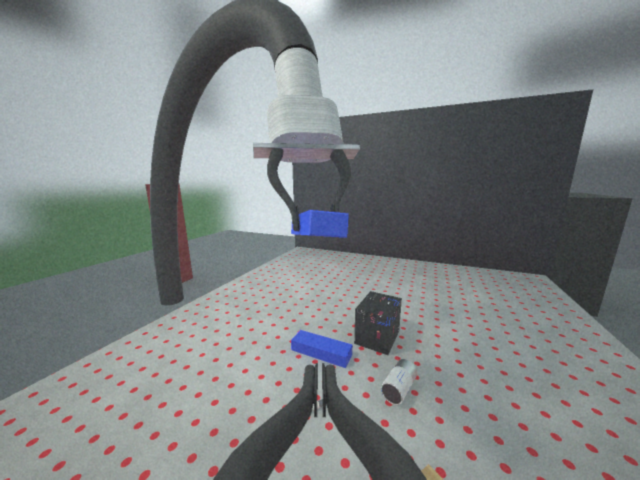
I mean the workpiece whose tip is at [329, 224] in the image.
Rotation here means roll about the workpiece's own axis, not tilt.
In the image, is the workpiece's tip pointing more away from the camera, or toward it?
Toward
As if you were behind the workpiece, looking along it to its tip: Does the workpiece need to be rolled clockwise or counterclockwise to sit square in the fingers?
Clockwise
